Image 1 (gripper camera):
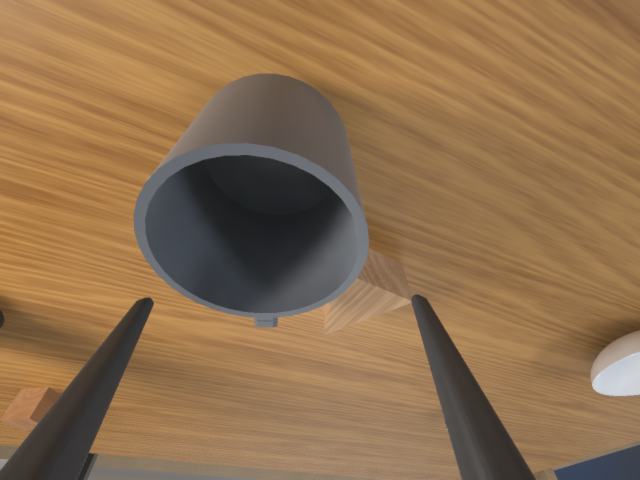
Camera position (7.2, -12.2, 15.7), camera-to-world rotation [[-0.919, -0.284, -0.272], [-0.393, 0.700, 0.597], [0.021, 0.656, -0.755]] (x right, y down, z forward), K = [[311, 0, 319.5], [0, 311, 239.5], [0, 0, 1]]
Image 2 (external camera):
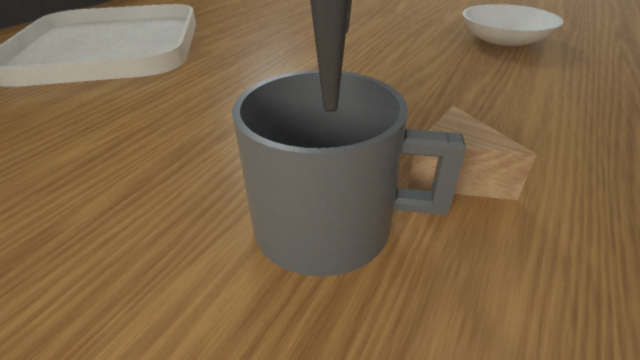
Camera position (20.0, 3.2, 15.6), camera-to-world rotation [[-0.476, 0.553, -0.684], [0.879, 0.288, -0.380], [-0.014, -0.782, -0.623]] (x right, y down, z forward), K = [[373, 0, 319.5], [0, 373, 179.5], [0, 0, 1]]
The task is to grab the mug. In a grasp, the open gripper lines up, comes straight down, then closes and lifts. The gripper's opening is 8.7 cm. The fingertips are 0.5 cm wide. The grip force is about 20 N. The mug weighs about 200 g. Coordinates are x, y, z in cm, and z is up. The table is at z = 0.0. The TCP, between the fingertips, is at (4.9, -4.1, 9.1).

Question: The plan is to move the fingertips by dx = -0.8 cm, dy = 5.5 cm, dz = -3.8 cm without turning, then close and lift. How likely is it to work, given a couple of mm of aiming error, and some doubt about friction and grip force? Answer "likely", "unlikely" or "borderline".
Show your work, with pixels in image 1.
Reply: Open fingertips: (188, 307) and (349, 305)
Their height above the table: 5.4 cm
Way in: clear.
The fingers overlap it by 1.0 cm from their tips.
Width at the pads: 1.1 cm
Once gripped, the pads press on it head-on.
Weight: about 200 g
Center of mass: (268, 196), 5.5 cm horizontally from the middle of where it's gripped
The pads can hold that.
Answer: likely
